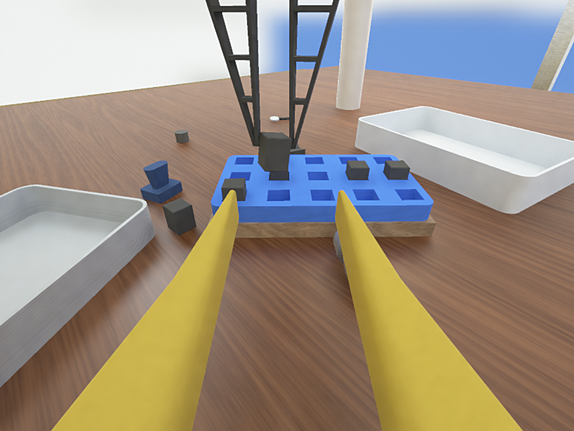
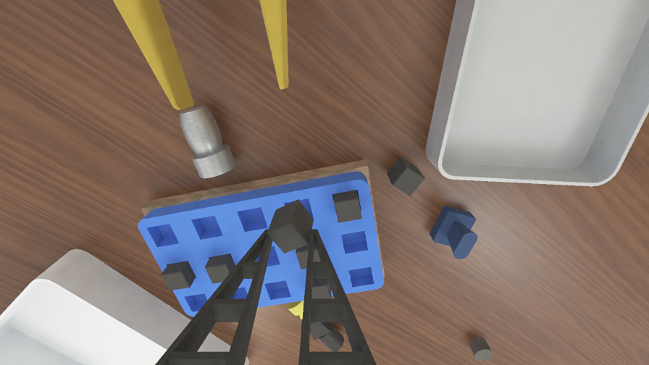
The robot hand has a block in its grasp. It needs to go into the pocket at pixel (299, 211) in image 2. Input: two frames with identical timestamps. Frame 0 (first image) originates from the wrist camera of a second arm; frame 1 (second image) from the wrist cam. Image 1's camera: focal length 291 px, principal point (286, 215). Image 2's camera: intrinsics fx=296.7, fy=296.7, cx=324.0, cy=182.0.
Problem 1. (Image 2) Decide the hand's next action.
Swing the block's rear end 4° to the right and 8° toward the viewer, pivoting on its leading end. Roll it 20° clockwise, as seen from its rear end. Move the block 2 mm to the right and 16 mm away from the viewer. Then slide it straight in.
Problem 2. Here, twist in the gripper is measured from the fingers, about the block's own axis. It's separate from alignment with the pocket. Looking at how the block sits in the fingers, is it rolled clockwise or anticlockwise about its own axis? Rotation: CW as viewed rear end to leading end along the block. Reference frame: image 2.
anticlockwise
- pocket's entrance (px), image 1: (278, 195)
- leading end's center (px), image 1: (272, 167)
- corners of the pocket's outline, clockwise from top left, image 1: (267, 189), (289, 189), (290, 200), (266, 201)
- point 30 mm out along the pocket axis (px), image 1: (278, 159)
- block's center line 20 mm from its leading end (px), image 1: (275, 138)
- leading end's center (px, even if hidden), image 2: (295, 213)
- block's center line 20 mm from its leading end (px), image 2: (288, 236)
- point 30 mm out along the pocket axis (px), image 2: (295, 236)
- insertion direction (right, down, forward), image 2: [0.00, -0.42, 0.91]
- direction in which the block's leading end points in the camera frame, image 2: [0.09, -0.52, 0.85]
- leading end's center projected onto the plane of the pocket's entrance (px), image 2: (298, 190)
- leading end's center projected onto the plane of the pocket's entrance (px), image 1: (273, 205)
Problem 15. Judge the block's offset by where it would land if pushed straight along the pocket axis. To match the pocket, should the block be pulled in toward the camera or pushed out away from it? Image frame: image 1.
Pushed out
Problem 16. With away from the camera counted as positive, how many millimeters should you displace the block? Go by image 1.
16 mm
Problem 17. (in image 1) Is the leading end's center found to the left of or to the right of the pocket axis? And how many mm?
left, 4 mm
